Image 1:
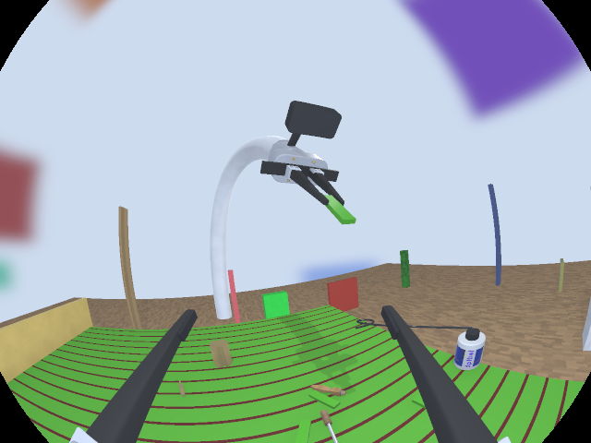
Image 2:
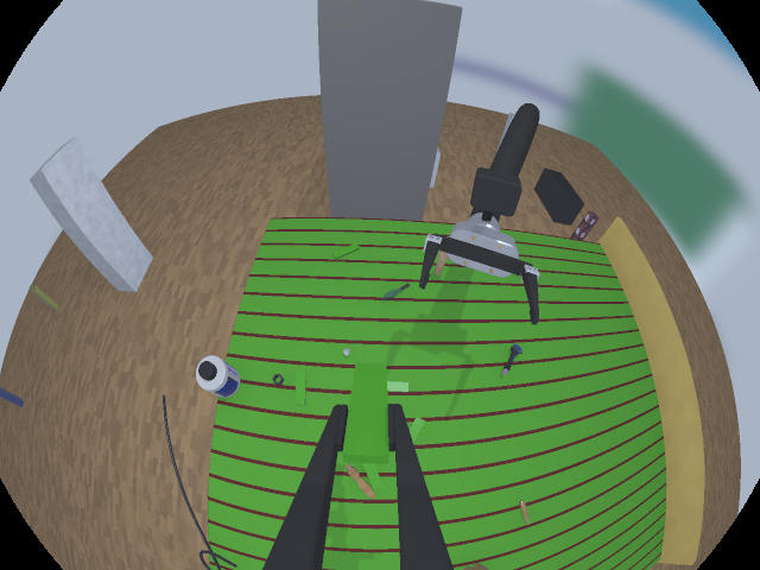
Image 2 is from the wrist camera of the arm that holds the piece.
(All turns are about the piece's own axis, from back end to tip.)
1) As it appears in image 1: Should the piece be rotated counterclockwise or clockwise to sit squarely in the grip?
clockwise
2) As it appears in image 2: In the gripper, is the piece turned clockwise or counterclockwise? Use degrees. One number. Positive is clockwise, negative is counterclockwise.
5
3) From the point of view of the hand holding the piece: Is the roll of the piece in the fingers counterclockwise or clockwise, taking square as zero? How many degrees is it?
5 degrees clockwise
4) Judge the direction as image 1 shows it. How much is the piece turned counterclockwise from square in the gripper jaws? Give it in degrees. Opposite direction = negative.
5
